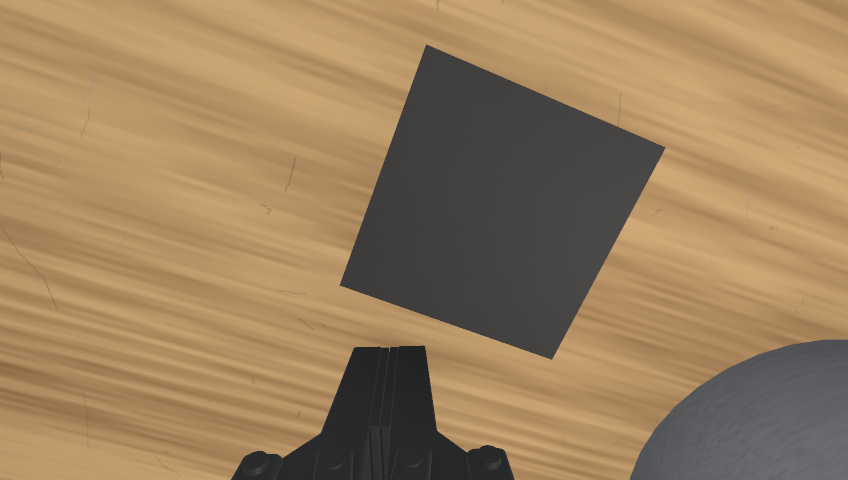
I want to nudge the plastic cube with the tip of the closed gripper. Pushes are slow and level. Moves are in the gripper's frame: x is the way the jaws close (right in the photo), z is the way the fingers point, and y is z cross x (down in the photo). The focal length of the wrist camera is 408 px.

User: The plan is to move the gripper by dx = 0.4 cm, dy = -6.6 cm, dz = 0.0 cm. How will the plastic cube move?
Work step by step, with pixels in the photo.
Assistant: The push goes from (390, 379) to (396, 164).
In the photo, it goes mostly up.
The center of mass is at (478, 197). Projected to the push's height, it's at (470, 188).
The push's line passes left of the center of mass.
Pushing up, left of the center of mass, turns it clockwise.
Answer: It slides, and turns clockwise by about 30° (seen from above).
